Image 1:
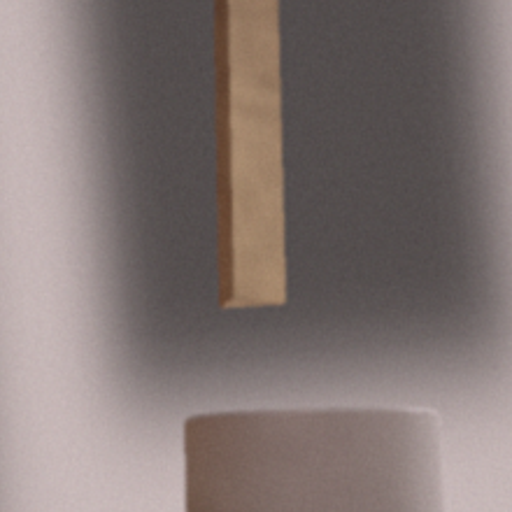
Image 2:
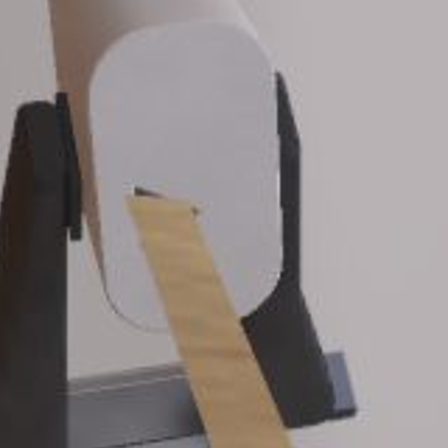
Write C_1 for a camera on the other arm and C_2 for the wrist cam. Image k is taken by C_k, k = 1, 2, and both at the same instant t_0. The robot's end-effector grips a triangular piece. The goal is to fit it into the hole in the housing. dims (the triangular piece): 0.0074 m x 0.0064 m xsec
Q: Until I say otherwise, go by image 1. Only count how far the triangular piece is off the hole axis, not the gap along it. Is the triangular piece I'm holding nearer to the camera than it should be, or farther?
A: It's farther than it should be.
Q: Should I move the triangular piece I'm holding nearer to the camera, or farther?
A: I should move it nearer.
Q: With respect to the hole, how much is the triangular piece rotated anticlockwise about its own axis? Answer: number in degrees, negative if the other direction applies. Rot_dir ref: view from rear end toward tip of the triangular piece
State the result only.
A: 16
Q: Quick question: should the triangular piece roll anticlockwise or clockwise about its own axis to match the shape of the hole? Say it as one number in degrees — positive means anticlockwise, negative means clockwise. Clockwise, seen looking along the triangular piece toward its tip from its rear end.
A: -16
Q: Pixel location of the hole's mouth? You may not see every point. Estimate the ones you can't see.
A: (270, 421)
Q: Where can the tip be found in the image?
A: (246, 303)
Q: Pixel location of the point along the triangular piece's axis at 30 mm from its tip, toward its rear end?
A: (240, 28)
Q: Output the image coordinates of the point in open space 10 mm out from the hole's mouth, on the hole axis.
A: (266, 318)
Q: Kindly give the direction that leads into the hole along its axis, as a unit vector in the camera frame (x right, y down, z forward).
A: [0.02, 0.99, -0.17]
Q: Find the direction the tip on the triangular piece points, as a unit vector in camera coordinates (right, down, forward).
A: [0.02, 0.98, -0.17]
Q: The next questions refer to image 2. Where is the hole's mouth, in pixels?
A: (158, 218)
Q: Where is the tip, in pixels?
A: (152, 212)
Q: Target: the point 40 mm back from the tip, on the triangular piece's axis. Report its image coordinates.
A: (229, 418)
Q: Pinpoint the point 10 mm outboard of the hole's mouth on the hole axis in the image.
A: (172, 258)
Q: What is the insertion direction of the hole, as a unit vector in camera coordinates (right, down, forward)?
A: [-0.17, -0.41, 0.90]
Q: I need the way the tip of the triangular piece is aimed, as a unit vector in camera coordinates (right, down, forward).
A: [-0.18, -0.40, 0.90]
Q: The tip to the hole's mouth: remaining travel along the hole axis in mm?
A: 12.7 mm
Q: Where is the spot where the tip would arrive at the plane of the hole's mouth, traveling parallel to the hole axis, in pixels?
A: (134, 163)
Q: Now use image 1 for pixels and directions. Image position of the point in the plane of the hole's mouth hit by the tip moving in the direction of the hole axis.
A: (249, 426)
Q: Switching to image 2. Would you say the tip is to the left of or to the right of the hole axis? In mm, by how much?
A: Left, 0.4 mm
